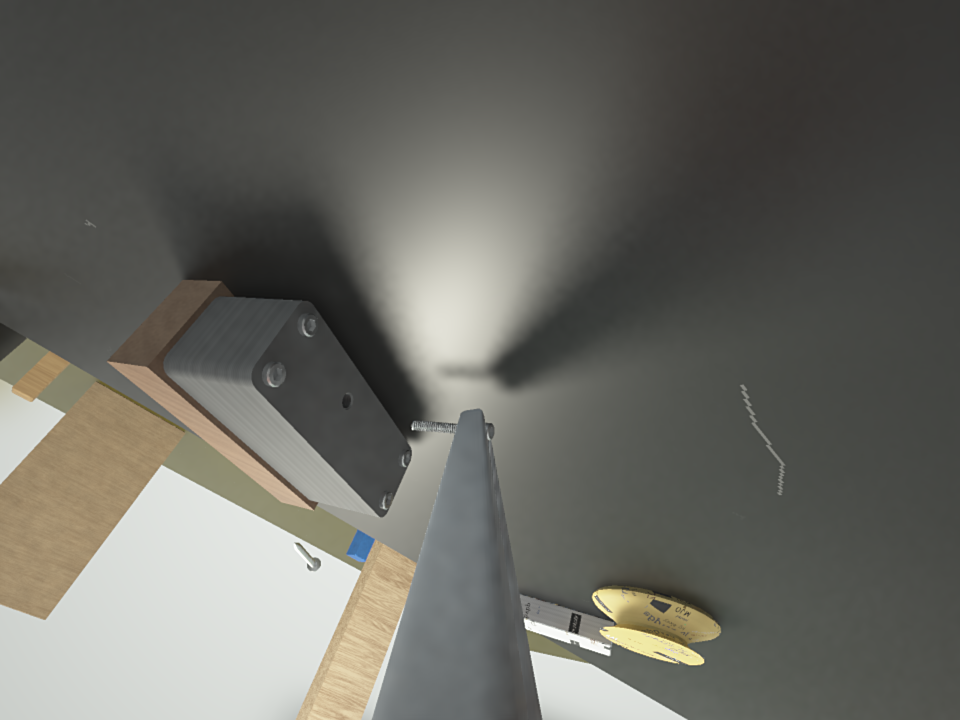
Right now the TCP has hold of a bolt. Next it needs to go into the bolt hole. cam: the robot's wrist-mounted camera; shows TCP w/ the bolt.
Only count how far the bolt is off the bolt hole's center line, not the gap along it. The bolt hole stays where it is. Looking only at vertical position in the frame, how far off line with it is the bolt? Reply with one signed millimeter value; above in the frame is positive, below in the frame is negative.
-3.9 mm
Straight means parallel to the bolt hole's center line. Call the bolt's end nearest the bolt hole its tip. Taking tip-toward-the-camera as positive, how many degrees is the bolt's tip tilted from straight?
-4 degrees
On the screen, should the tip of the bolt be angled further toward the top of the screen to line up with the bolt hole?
Yes
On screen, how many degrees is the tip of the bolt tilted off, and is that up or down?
3°, down
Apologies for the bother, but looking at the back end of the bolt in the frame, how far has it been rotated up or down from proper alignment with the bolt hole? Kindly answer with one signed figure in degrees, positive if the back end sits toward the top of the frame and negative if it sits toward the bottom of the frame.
+3°
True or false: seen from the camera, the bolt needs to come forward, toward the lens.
True
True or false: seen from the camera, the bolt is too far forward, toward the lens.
False
